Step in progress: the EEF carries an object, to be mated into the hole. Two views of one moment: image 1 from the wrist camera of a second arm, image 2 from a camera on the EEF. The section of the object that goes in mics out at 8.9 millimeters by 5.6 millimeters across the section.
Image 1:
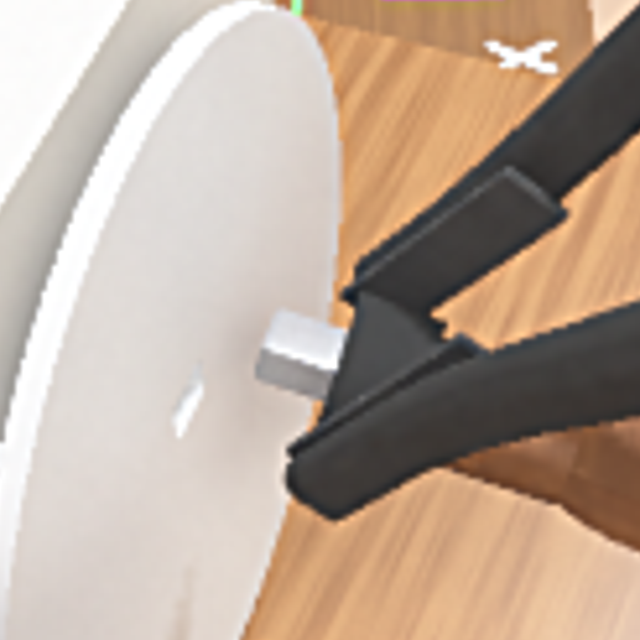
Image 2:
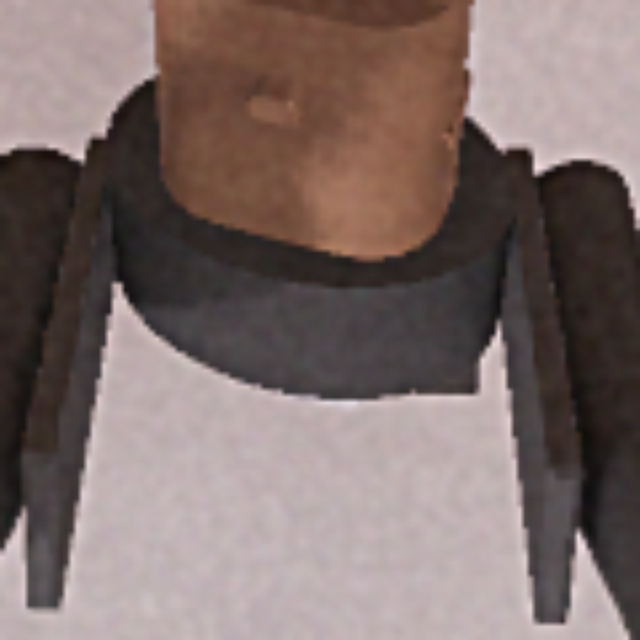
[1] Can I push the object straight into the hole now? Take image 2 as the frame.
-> No. Swing the object's rear end 8° right and 12° closer to the camera, pivoting on its tip. Twist it 16° counterclockwise, as seen from its rear end. Move the object 6.8 mm right and 6.0 mm farther from the camera. Then push it straight in.
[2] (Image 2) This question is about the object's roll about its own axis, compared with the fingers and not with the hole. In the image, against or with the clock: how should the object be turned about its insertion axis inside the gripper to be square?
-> against the clock
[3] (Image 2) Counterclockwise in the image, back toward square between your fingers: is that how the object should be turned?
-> Yes
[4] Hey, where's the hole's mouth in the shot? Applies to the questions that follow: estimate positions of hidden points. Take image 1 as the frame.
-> (189, 397)
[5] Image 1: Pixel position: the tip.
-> (264, 342)
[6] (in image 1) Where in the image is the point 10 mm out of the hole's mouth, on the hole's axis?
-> (264, 416)
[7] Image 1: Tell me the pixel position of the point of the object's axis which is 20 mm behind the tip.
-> (416, 393)
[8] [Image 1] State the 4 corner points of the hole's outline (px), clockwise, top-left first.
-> (200, 355), (205, 384), (178, 439), (172, 410)
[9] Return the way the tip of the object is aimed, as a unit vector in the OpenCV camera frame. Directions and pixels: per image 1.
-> [-0.95, -0.32, 0.00]
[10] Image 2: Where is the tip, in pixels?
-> (304, 366)
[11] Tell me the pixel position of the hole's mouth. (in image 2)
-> (414, 352)
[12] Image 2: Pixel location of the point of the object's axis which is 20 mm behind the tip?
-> (308, 174)
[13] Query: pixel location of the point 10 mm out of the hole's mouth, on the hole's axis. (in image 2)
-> (434, 299)
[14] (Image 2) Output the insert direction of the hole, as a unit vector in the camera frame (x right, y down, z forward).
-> [-0.08, 0.55, 0.83]
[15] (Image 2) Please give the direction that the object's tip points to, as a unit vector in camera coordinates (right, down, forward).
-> [-0.01, 0.73, 0.68]
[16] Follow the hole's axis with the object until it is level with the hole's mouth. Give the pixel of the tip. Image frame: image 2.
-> (295, 402)
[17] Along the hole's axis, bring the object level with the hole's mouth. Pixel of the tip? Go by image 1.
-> (210, 328)
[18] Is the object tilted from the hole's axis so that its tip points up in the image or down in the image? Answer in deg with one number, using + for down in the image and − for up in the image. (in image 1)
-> -5
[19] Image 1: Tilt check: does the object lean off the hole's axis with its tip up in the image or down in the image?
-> up
